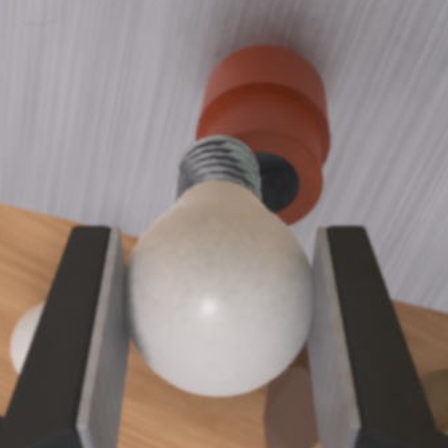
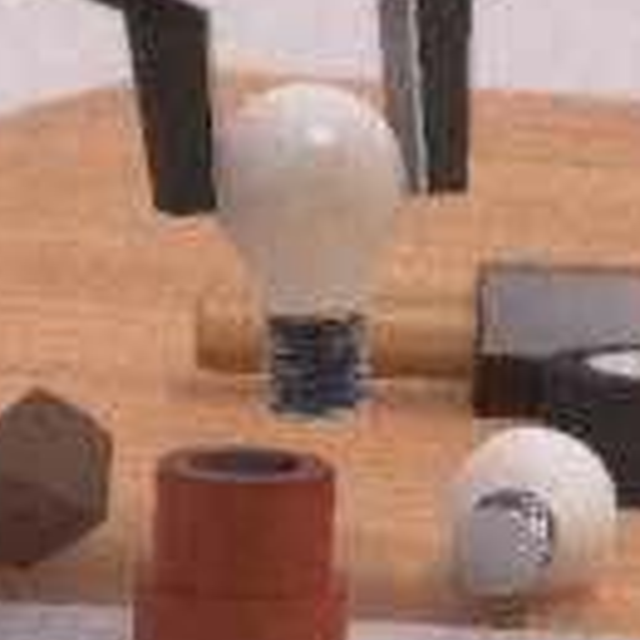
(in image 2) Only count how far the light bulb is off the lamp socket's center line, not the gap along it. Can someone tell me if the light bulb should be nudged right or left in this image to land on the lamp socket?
It should be nudged left.

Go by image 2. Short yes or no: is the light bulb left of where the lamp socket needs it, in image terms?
No

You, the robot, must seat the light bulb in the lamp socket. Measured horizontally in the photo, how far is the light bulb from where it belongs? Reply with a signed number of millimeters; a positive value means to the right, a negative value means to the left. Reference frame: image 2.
+7.7 mm

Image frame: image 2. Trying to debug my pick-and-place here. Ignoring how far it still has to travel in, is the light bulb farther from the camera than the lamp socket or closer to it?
Closer

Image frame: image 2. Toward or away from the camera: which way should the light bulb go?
Away from the camera

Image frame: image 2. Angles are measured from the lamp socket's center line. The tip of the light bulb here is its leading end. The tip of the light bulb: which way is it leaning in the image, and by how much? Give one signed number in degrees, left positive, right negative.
-5°

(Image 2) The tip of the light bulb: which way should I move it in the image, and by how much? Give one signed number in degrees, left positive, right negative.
5°

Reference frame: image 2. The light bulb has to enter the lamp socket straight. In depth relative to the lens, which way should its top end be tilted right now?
Away from the lens

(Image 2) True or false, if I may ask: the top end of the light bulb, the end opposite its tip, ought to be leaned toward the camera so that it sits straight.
False
